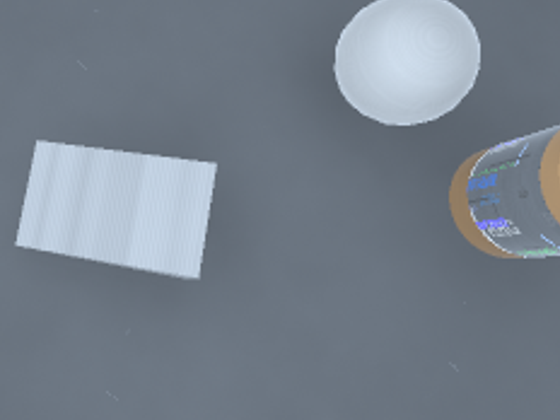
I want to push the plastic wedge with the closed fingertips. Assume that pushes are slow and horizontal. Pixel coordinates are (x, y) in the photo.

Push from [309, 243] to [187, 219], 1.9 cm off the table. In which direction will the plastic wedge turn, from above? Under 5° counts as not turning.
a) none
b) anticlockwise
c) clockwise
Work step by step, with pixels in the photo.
In the photo, it goes mostly left.
The center of mass is at [135, 211].
The push's line passes through the center of mass.
Pushing left, through the center of mass, slides it with almost no turn.
Answer: a
